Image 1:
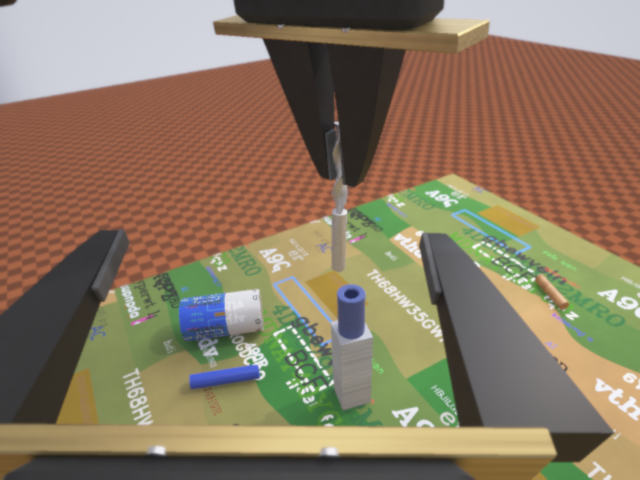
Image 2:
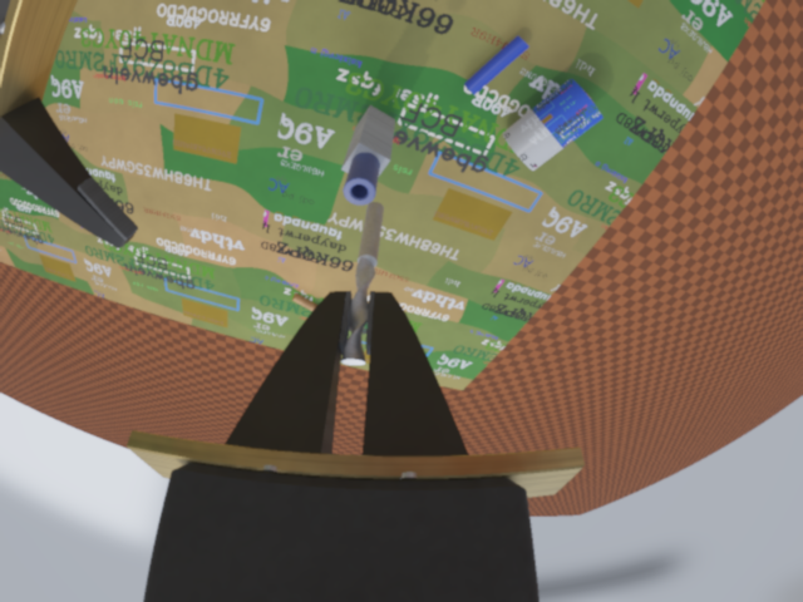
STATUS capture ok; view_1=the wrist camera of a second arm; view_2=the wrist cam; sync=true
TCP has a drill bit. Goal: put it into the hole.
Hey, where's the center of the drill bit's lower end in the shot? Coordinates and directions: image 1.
(338, 268)
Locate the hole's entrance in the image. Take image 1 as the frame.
(351, 293)
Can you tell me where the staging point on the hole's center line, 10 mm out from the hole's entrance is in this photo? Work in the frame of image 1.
(351, 279)
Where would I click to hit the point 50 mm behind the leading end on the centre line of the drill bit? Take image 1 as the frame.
(339, 188)
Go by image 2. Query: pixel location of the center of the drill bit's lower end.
(375, 207)
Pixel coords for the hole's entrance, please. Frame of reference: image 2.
(359, 192)
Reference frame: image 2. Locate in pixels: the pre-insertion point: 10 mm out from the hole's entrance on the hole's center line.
(356, 203)
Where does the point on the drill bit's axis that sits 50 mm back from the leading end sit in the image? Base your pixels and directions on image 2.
(363, 286)
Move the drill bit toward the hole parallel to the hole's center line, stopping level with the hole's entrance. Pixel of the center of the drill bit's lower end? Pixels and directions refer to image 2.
(377, 192)
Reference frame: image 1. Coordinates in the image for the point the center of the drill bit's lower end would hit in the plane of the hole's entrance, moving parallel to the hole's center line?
(338, 286)
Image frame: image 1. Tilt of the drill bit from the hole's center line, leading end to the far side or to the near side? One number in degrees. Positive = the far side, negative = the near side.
-1
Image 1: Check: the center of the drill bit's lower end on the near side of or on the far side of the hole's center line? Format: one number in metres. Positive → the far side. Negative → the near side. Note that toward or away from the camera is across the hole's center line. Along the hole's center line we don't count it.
0.006
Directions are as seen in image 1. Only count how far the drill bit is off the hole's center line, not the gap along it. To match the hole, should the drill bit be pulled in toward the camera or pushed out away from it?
Pulled in
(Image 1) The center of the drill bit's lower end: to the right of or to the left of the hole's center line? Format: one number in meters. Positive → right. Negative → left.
-0.007
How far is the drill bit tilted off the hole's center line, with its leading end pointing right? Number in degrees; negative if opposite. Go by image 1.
-2
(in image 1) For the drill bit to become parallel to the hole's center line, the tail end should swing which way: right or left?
Left
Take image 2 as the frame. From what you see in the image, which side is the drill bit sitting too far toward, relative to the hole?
The right
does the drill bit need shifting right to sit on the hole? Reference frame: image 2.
no
